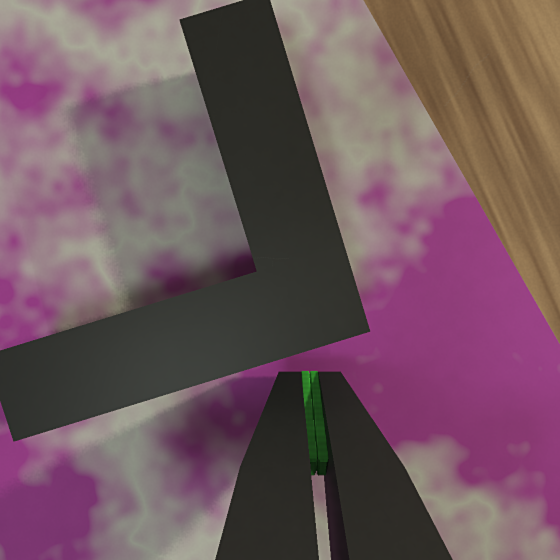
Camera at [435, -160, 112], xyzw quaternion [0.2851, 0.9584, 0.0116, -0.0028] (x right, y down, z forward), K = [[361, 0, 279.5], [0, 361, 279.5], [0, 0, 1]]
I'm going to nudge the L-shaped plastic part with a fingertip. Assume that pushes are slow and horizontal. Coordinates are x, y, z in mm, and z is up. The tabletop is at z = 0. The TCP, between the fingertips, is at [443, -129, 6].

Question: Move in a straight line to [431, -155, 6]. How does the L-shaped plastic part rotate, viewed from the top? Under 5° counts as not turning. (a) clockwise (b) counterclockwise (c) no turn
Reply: b

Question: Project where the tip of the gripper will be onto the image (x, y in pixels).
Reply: [294, 280]

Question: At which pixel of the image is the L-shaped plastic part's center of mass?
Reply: [220, 259]
